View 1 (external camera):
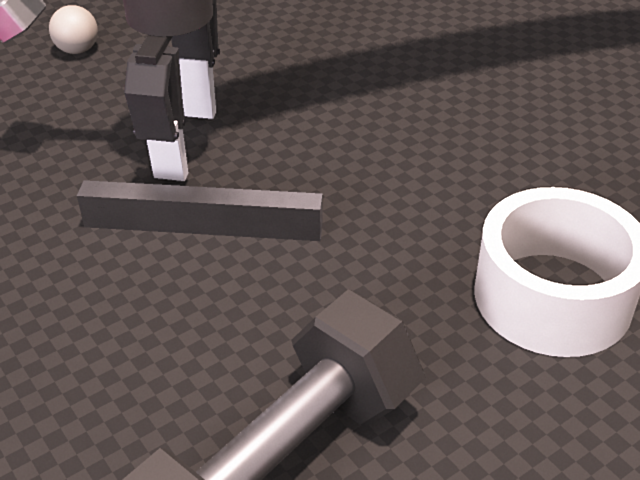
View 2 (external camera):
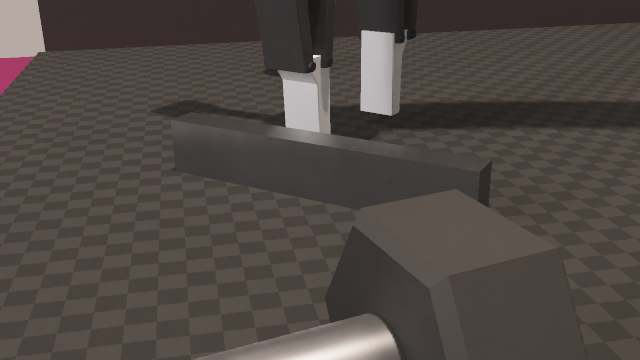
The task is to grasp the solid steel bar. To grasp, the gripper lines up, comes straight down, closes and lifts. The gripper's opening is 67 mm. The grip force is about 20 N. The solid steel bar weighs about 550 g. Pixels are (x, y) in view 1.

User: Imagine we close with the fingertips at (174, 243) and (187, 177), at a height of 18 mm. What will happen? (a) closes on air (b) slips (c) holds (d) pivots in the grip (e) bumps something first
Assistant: c
